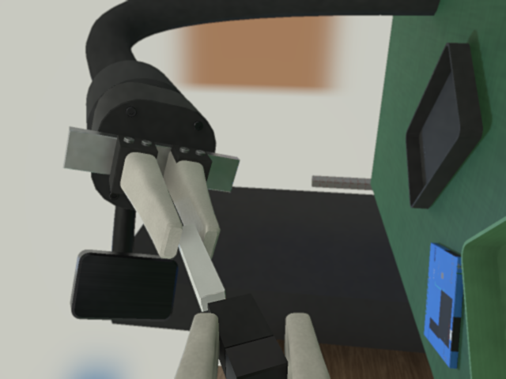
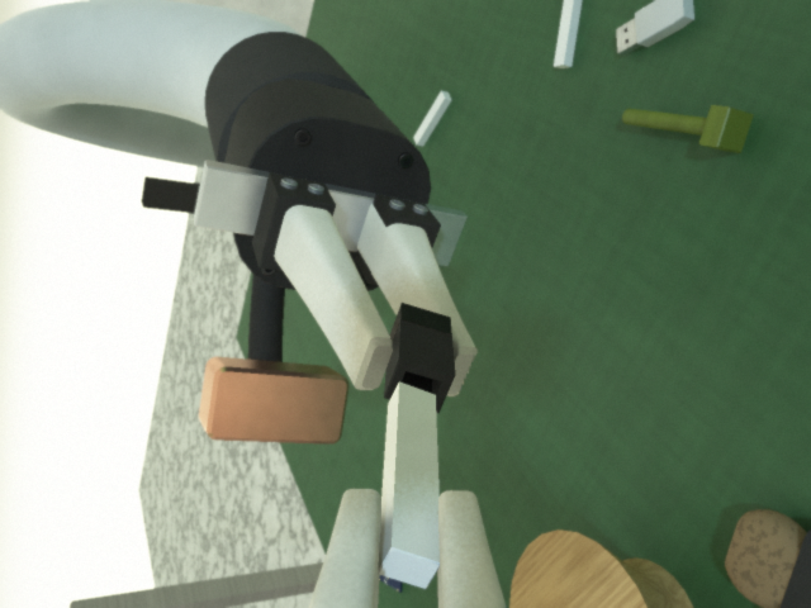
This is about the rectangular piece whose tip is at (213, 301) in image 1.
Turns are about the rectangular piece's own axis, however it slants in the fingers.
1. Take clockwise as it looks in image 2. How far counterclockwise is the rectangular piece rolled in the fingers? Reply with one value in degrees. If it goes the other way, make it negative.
-22

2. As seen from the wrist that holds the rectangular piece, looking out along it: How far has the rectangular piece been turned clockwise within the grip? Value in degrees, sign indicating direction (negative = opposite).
22

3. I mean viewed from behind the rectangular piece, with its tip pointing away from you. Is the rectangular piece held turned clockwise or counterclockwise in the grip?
clockwise
